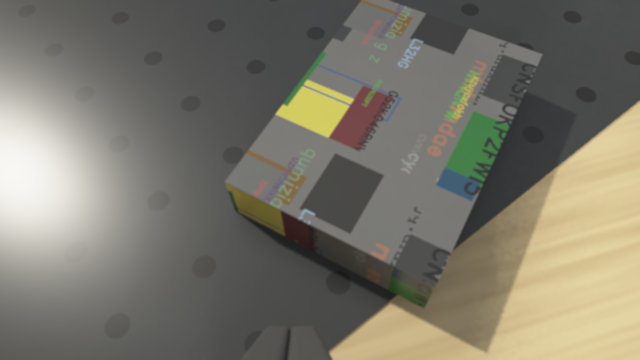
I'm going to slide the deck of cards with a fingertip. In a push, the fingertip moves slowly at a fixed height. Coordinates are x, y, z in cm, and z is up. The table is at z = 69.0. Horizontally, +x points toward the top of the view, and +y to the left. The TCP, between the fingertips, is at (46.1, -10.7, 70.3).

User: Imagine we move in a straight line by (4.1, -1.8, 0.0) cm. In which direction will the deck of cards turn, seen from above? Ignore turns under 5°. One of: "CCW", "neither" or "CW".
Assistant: neither
